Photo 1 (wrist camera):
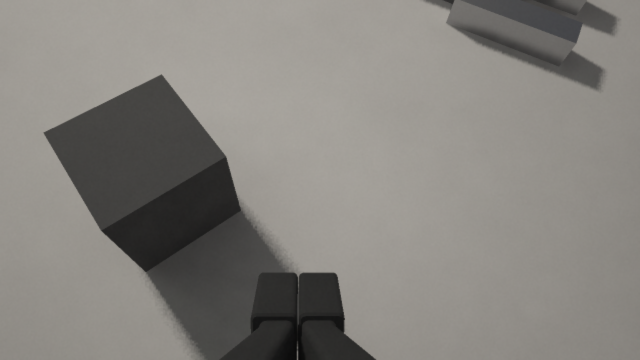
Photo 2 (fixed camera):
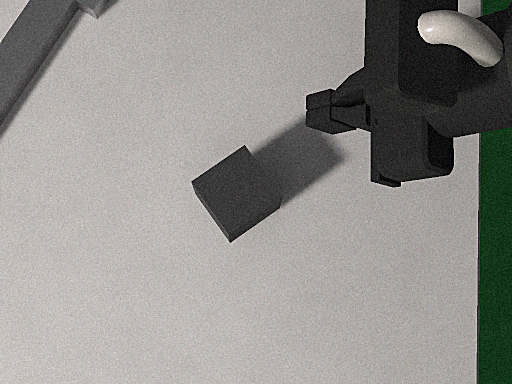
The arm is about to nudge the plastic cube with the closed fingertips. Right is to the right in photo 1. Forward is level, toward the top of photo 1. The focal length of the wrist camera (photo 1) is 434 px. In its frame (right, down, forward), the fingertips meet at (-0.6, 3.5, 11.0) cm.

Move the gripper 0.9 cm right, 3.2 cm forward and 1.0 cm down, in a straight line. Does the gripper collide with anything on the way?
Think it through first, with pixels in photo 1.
Path of the gripper's tip: (297, 317) to (329, 218)
Height above the table: 3.3 cm to 2.3 cm
Nothing is in the way.
Answer: No

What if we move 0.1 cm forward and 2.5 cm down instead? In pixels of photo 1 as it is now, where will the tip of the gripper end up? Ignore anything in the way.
(297, 330)

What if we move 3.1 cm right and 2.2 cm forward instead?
(408, 237)

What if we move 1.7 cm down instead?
(297, 328)
